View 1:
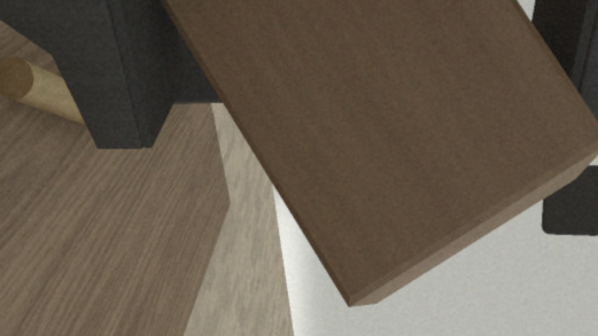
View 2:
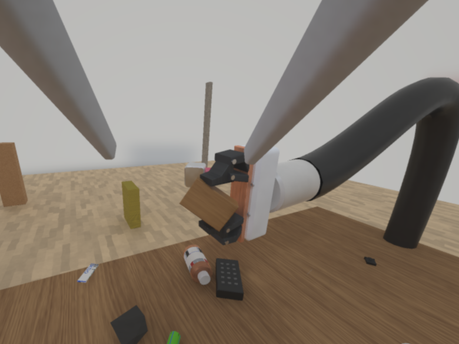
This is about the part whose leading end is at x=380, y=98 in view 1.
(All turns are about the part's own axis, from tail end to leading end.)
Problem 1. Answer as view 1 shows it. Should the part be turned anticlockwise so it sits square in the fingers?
No

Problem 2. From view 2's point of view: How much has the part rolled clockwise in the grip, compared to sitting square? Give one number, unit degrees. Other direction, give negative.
+32
